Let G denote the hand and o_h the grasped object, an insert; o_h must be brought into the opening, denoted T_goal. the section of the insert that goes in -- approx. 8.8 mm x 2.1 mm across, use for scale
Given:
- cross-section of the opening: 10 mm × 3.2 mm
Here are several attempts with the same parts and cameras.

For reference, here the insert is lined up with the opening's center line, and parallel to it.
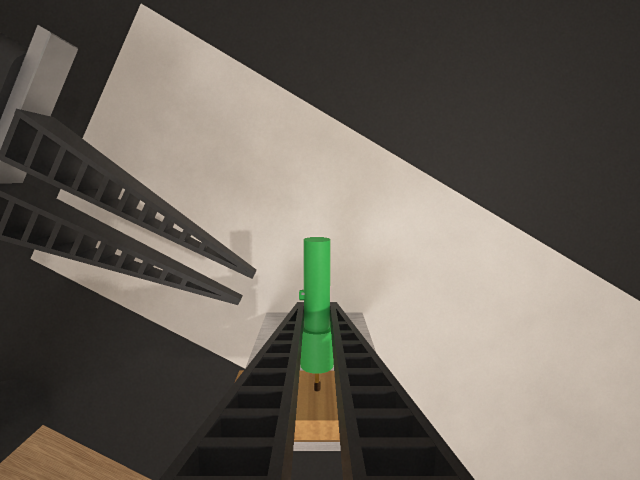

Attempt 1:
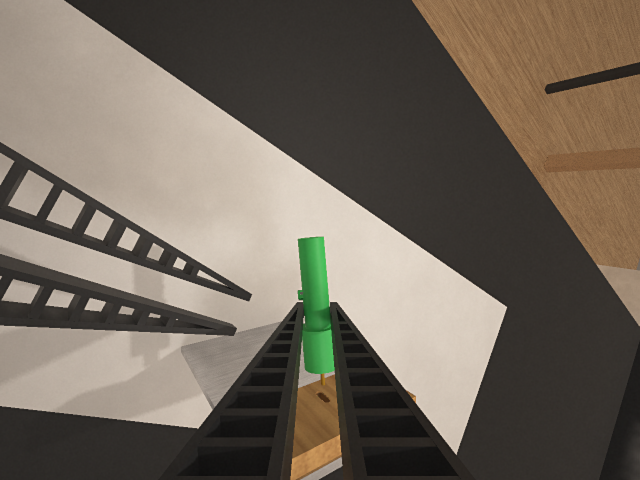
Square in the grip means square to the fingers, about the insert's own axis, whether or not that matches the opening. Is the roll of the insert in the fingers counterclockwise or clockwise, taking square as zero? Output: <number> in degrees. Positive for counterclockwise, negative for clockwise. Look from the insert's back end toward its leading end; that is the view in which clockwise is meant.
2

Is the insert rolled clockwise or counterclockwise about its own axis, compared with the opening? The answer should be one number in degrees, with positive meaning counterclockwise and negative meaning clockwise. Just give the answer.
-31

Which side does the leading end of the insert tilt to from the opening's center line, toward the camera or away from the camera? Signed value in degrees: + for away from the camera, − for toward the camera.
-5

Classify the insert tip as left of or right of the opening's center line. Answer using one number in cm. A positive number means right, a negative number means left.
0.01

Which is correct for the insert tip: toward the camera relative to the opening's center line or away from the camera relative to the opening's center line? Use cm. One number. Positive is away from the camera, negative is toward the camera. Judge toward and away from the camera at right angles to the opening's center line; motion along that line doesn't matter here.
0.00

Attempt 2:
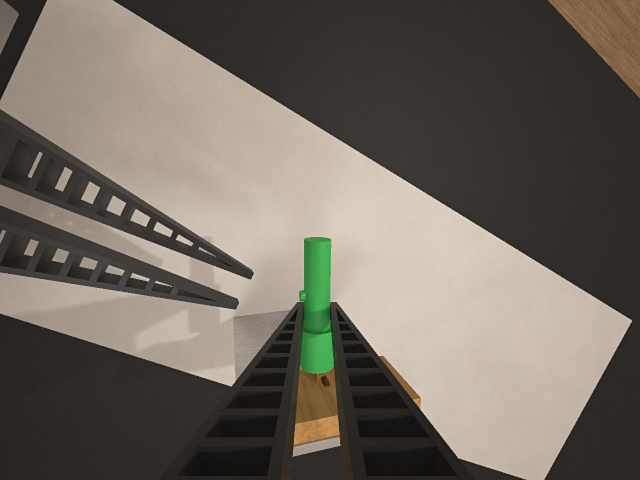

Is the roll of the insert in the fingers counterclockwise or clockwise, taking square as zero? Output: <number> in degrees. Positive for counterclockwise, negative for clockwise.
10

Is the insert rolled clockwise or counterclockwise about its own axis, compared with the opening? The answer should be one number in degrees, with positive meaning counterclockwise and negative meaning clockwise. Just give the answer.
-5

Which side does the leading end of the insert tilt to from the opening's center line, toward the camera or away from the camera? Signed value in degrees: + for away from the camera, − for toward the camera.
-1

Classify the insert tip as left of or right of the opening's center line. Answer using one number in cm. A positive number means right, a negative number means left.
-0.44

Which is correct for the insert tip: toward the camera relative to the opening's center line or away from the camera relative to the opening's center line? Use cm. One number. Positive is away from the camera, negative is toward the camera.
0.18

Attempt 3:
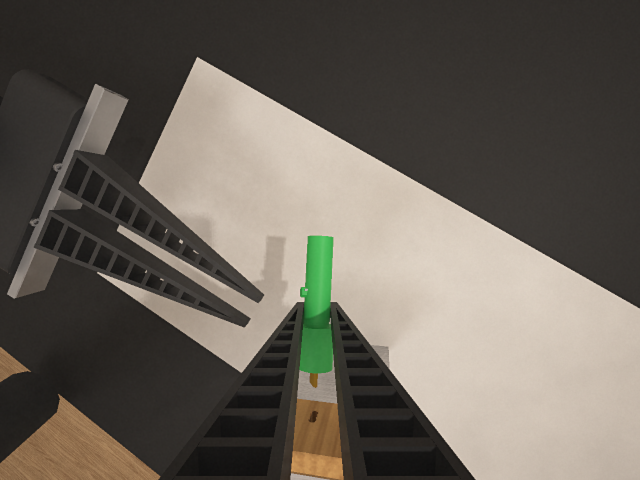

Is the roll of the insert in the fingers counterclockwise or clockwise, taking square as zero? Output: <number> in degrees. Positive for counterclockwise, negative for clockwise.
16

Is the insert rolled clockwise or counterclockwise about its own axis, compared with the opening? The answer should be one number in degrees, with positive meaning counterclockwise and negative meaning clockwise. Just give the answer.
27

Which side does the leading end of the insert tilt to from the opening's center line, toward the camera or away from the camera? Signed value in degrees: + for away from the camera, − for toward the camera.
-9

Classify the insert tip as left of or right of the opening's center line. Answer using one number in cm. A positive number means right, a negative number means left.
-0.04

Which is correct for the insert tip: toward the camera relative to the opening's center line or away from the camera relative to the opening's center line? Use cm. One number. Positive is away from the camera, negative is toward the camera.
-0.59

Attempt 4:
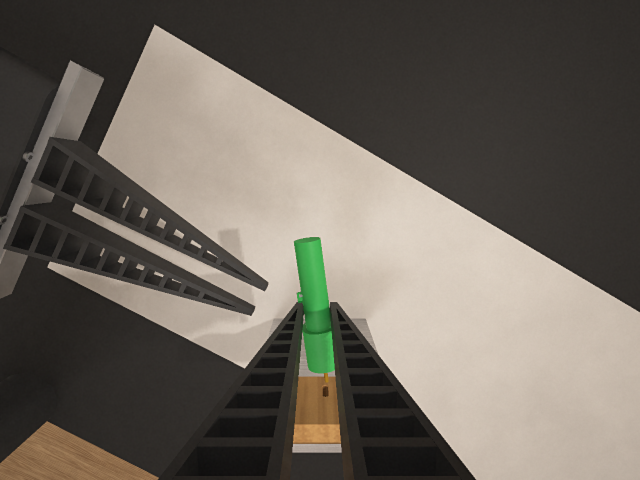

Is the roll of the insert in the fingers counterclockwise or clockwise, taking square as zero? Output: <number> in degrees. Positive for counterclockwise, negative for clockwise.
3

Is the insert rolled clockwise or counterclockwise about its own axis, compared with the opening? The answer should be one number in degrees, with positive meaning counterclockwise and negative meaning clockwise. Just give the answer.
3

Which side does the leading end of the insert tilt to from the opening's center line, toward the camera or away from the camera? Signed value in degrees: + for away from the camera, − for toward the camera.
0

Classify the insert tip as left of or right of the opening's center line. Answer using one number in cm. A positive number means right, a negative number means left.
0.05

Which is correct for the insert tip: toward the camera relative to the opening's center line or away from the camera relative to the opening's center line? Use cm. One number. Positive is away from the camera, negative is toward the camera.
-1.08

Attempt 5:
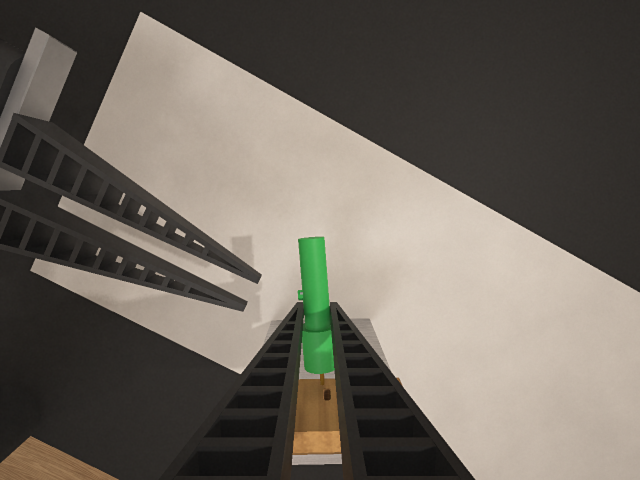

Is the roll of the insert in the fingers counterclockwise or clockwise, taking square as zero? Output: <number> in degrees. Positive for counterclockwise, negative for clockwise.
0

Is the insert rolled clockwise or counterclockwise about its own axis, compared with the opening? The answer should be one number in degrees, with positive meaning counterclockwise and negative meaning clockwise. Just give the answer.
0

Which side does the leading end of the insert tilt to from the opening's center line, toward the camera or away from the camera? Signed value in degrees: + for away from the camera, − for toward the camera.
-4

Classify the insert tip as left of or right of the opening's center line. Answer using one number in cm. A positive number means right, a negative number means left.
-0.21

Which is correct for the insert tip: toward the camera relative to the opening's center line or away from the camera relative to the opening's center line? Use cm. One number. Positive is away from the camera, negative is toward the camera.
0.40

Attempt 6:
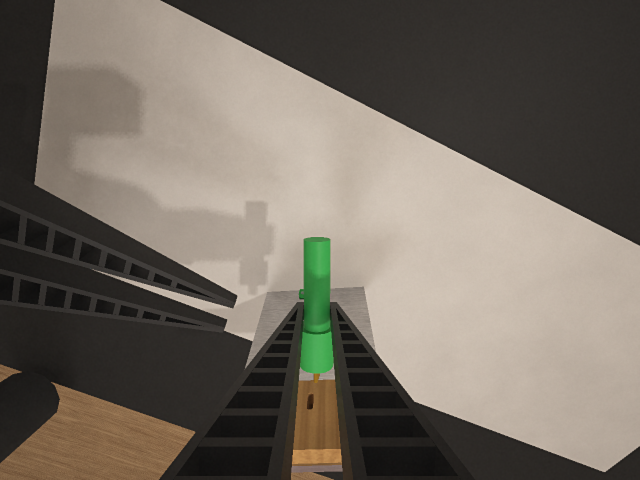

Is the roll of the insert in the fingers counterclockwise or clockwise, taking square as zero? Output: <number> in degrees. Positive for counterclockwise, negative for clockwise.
-11

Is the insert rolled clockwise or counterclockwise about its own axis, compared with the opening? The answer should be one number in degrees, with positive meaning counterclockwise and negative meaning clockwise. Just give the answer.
-9

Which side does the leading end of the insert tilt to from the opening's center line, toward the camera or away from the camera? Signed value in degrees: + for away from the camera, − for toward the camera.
-14

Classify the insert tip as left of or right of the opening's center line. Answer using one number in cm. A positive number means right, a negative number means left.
0.49

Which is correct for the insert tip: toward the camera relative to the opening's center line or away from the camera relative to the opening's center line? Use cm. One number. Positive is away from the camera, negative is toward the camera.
0.20

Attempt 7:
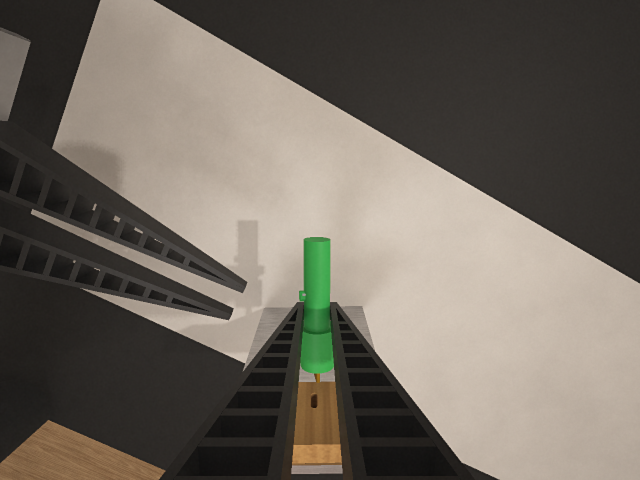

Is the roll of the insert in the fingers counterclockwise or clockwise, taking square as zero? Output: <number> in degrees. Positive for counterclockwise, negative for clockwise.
10

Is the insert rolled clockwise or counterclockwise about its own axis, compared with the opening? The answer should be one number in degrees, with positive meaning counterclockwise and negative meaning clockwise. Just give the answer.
10

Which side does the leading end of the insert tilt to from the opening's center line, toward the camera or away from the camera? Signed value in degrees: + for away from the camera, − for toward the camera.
-5

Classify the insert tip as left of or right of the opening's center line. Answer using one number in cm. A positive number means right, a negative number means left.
0.16

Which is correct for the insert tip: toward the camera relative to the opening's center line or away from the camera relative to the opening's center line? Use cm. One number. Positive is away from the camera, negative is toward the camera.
0.80
